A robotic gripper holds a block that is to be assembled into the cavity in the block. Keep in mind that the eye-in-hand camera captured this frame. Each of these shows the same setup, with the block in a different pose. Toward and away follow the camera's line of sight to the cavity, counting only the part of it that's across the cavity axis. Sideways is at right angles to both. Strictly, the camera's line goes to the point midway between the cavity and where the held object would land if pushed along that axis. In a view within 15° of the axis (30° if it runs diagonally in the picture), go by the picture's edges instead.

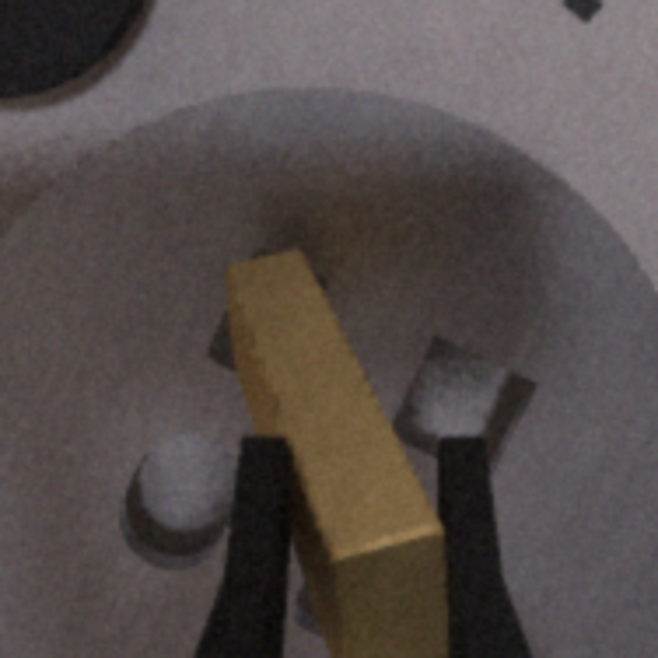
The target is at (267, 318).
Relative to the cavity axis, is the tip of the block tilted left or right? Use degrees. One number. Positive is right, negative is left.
-20
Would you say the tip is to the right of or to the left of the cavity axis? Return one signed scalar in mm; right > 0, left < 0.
0.2
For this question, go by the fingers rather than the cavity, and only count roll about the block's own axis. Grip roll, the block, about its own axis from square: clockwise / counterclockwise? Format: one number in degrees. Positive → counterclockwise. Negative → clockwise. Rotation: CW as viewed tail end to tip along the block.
5
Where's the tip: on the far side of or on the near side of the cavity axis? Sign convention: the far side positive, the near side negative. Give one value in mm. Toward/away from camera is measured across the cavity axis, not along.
-4.6
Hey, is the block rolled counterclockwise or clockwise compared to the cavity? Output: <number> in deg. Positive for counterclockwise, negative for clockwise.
31

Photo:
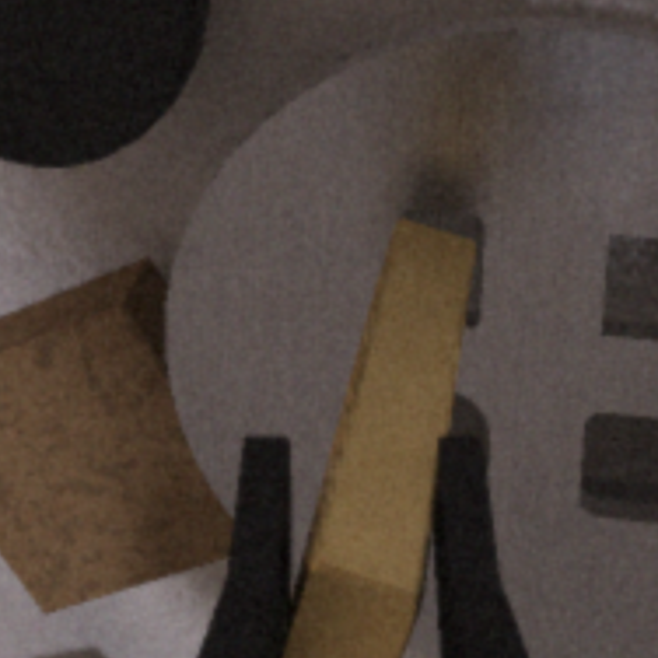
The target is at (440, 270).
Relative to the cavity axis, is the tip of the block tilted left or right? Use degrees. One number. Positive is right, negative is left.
0
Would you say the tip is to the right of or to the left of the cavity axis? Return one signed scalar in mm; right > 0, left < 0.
-2.1
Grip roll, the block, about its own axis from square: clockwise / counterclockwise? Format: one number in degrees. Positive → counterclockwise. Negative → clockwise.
-14
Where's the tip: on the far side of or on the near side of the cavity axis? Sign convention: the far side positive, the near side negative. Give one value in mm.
-2.5
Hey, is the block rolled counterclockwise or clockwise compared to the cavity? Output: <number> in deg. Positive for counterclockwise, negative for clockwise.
-14

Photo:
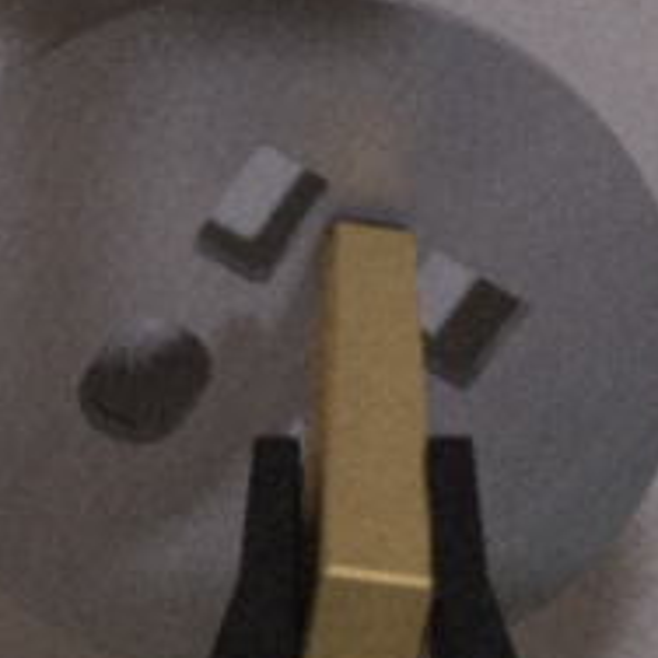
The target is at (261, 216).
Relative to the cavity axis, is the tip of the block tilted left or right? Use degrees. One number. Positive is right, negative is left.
2
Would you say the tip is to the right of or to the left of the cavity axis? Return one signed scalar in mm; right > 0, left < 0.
12.1
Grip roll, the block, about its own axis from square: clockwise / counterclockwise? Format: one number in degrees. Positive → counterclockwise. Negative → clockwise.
-10
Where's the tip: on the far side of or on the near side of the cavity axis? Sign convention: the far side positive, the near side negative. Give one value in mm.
7.0
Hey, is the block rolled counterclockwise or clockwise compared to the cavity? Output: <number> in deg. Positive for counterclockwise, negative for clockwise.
24

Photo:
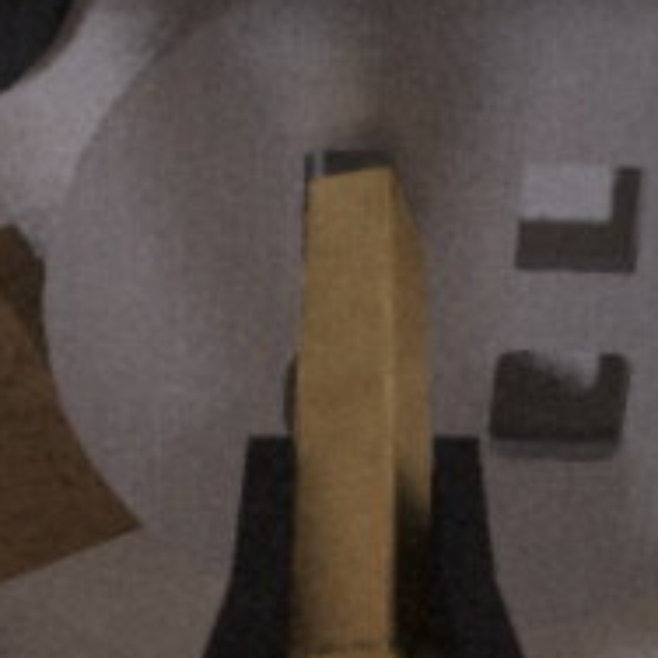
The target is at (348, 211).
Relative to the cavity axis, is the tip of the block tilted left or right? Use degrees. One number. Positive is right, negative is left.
0
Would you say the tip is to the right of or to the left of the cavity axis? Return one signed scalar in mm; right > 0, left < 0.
2.3
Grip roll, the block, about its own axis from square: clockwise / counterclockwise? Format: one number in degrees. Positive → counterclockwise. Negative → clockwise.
16
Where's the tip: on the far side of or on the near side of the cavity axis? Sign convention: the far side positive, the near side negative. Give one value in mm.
-1.0
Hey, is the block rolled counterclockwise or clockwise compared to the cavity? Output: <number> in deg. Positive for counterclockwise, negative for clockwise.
19

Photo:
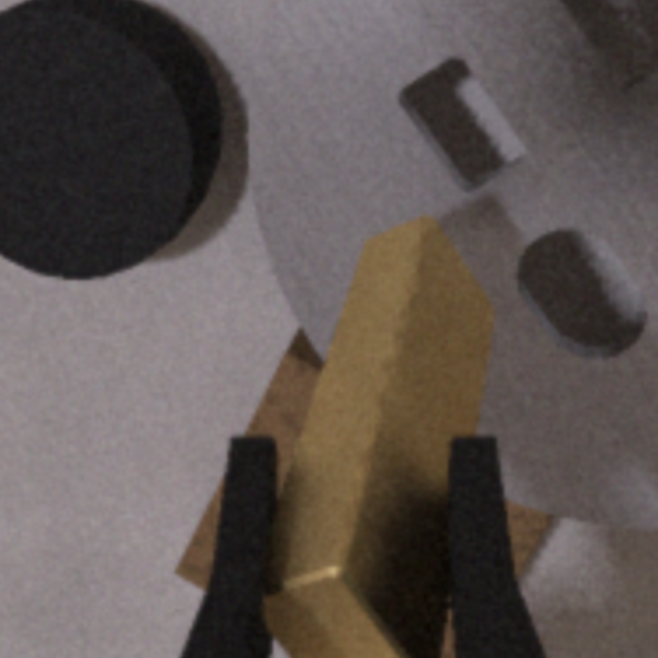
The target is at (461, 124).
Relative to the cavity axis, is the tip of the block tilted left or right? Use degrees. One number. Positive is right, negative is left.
-5
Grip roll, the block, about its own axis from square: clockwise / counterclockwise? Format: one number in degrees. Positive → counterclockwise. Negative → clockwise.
33
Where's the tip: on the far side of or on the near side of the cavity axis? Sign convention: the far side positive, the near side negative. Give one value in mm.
11.9
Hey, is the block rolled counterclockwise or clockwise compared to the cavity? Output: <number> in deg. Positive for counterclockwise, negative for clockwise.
-6

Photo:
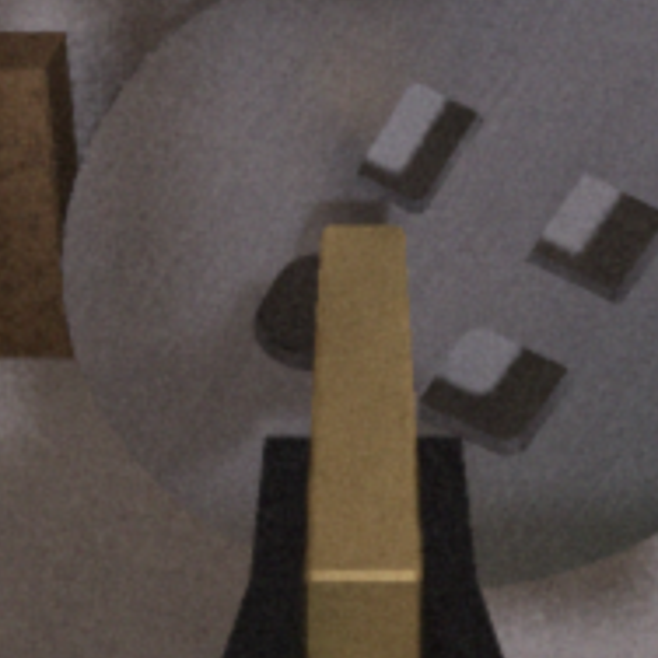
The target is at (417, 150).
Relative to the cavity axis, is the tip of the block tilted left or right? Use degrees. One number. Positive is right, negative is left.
0
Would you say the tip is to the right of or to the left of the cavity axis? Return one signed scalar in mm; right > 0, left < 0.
-7.2
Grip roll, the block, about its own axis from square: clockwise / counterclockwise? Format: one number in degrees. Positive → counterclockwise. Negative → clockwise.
0
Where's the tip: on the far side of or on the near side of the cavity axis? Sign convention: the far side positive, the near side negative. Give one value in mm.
10.7
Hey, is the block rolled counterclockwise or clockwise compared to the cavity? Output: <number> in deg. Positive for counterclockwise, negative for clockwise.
29

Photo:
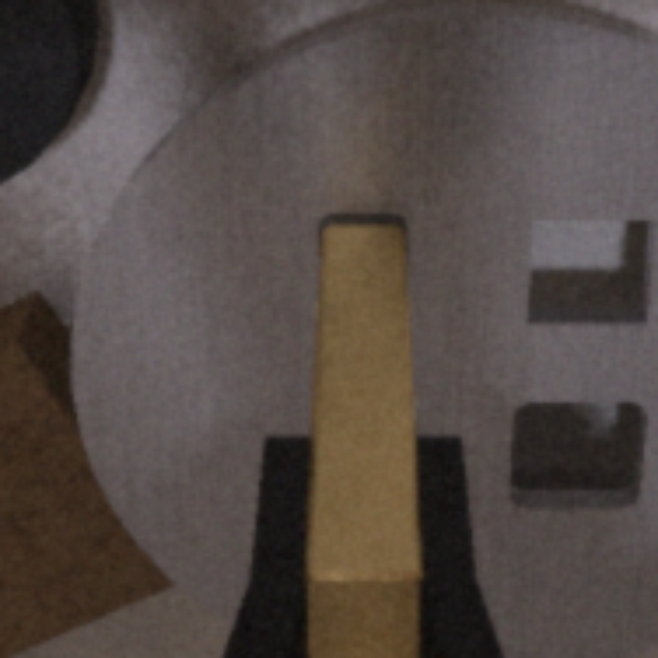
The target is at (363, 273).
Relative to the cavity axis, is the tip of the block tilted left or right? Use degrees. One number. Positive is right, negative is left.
0
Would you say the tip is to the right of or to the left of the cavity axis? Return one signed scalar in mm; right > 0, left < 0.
0.0
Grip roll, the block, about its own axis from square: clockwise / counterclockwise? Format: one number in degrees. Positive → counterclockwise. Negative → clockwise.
0
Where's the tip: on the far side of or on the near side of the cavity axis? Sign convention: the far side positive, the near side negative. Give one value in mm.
0.0
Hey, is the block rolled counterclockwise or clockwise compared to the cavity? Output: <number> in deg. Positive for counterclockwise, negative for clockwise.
0

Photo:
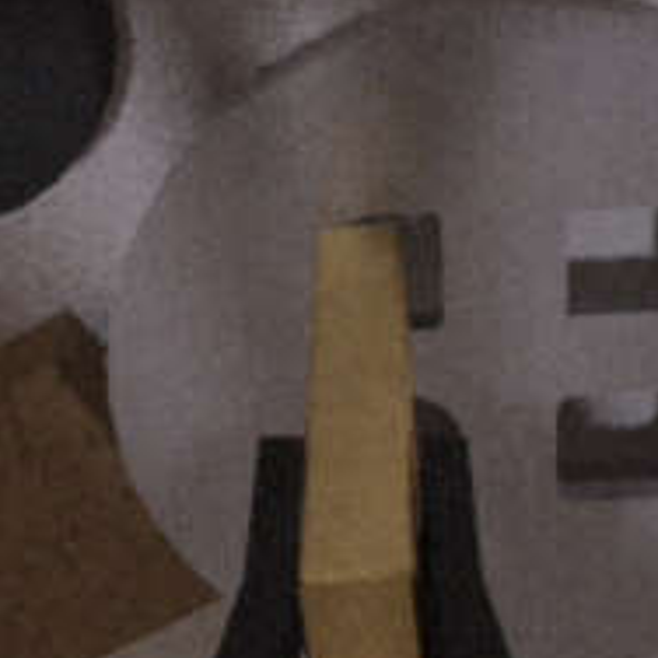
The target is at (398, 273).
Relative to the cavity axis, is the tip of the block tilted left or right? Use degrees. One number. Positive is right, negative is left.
1
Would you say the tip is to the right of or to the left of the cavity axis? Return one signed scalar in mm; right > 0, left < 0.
-4.2
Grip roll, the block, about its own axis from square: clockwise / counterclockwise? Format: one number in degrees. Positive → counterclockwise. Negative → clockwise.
6
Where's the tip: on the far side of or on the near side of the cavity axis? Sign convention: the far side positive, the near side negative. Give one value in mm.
0.6
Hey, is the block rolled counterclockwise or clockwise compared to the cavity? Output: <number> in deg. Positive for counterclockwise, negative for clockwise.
3
